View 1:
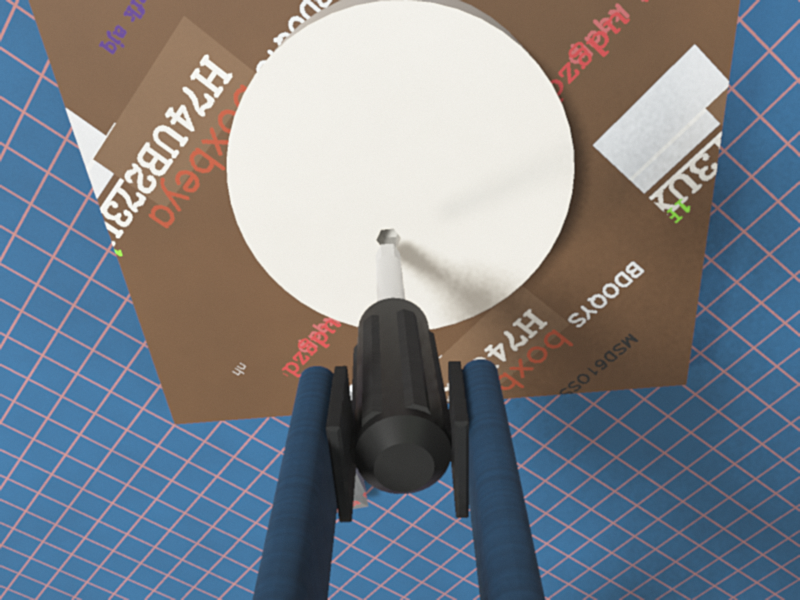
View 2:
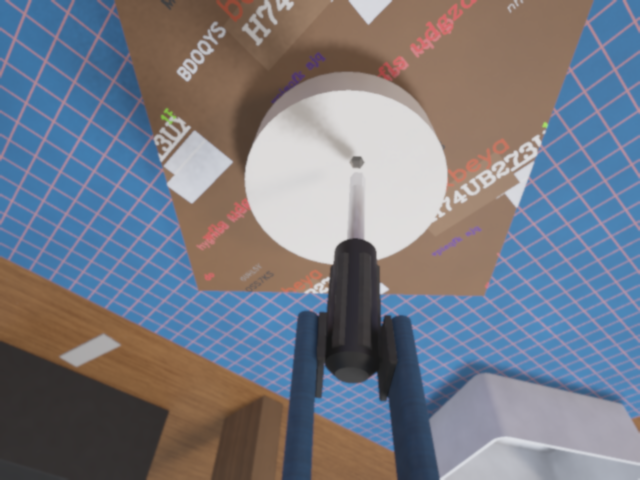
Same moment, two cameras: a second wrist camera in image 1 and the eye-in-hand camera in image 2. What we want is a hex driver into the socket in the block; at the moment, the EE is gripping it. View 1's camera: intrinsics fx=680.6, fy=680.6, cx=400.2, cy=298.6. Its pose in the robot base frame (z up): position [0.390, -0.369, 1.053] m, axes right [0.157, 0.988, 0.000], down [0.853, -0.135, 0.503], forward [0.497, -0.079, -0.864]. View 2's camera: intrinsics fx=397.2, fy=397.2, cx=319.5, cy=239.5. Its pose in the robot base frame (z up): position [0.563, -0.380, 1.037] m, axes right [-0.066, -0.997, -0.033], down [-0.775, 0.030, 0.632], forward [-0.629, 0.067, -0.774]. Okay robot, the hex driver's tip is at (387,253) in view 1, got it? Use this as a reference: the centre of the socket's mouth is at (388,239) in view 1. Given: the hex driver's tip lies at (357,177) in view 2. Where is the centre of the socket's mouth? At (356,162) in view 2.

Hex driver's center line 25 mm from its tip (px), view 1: (390,289)
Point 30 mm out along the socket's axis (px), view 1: (386,289)
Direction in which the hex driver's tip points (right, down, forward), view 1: [-0.04, -0.42, 0.91]
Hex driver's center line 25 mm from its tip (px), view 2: (356,214)
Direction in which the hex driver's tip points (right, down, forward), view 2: [0.09, -0.70, 0.71]
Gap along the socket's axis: 12 mm
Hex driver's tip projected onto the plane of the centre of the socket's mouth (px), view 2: (356,164)
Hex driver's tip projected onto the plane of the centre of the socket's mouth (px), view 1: (388,235)

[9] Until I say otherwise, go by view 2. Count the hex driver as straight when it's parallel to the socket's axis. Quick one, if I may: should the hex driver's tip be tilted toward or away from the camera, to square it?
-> Away

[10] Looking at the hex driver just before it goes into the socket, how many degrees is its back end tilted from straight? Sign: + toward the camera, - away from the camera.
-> -5°

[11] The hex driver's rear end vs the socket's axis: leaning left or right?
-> Left

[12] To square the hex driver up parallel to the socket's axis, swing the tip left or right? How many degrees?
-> 4° left

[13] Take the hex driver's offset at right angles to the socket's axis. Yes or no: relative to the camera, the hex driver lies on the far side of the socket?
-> Yes

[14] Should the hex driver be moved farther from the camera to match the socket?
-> No

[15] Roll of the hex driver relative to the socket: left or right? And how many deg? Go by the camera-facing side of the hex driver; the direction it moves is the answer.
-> 3° right

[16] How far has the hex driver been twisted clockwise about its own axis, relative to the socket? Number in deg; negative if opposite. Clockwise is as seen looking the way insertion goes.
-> +3

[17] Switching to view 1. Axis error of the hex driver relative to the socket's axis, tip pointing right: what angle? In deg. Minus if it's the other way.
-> -2

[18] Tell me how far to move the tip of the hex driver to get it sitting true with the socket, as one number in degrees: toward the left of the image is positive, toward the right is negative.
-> -2°
